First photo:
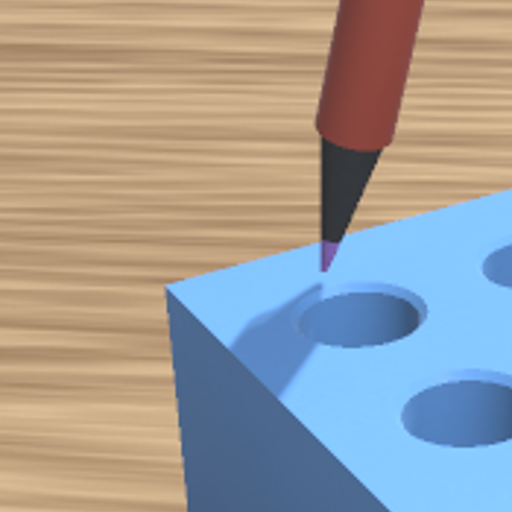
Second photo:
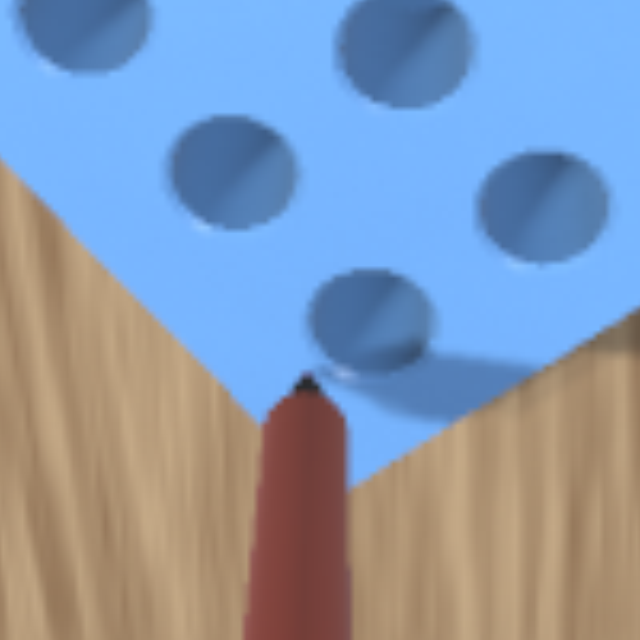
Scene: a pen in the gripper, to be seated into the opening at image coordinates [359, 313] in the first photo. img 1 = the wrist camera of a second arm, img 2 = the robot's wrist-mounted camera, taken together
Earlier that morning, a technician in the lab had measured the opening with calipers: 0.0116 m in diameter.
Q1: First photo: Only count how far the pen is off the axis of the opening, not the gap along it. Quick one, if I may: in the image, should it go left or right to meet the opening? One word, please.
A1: right
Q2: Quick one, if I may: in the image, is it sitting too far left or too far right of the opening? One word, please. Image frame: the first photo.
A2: left
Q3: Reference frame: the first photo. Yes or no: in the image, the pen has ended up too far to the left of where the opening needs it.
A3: Yes
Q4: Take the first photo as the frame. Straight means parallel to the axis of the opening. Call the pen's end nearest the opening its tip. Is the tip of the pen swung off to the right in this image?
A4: No.
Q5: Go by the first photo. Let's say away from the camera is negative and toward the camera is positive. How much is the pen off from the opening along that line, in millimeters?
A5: -7.0 mm
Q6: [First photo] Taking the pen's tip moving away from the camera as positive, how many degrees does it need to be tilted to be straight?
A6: -7°
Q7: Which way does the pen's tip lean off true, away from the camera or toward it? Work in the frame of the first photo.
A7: Away
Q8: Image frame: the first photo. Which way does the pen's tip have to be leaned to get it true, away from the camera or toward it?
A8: Toward
